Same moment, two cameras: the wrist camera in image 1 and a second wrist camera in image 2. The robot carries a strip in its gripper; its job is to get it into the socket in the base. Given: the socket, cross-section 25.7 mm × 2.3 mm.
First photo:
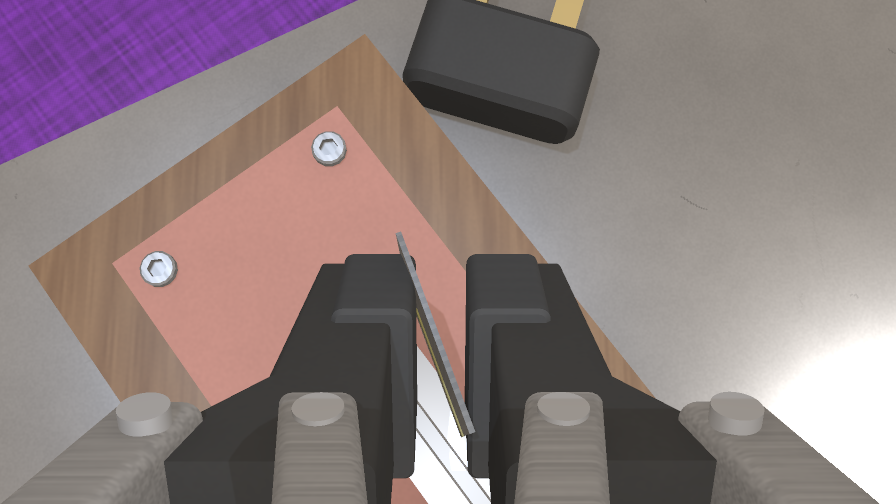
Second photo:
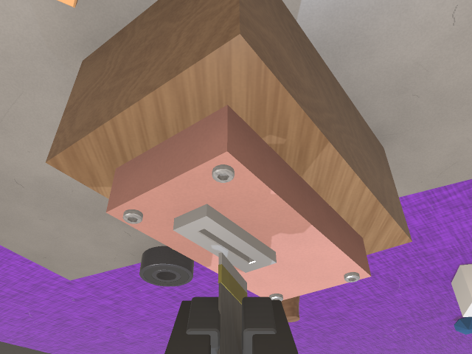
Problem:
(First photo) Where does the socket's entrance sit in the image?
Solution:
(447, 457)
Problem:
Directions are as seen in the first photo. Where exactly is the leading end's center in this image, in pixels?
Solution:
(435, 358)
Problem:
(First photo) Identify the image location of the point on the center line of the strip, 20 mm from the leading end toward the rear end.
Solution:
(435, 343)
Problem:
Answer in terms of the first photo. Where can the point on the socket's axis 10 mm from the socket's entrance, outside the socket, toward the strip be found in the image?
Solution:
(448, 458)
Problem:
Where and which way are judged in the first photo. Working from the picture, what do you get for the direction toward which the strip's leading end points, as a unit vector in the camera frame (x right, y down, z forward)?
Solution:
[-0.01, 0.21, 0.98]
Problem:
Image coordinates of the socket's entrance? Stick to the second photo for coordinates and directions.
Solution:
(228, 247)
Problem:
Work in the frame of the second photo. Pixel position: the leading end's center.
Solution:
(233, 268)
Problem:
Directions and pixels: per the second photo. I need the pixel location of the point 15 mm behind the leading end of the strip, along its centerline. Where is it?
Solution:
(233, 312)
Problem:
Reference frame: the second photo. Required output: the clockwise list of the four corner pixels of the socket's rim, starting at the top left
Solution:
(198, 231), (204, 229), (254, 261), (249, 263)
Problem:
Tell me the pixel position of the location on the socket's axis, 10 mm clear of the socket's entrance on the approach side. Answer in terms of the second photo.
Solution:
(228, 278)
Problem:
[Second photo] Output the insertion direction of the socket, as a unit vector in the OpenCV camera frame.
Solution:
[-0.01, -0.79, 0.61]
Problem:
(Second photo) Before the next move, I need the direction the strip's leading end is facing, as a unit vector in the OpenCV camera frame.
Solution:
[-0.01, -0.79, 0.61]
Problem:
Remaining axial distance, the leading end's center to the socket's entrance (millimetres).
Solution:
0 mm
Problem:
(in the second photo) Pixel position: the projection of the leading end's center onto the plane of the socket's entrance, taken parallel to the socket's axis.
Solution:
(233, 268)
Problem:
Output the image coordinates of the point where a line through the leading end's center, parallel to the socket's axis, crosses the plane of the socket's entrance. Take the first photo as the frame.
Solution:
(435, 358)
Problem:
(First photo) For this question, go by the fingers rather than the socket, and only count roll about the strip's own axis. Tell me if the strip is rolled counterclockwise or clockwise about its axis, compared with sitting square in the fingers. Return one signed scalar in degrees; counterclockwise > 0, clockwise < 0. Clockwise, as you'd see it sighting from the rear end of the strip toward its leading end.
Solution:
20
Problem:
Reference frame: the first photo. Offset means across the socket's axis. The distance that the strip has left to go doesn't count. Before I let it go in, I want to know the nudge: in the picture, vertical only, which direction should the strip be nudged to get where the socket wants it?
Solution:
Down
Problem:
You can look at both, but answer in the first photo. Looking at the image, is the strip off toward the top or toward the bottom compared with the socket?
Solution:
It's off toward the top of the image.
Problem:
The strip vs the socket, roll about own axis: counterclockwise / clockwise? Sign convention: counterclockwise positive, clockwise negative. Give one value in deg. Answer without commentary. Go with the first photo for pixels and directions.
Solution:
-17
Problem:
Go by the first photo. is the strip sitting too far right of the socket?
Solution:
no
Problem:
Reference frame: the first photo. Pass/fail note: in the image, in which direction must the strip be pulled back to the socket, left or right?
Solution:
Right
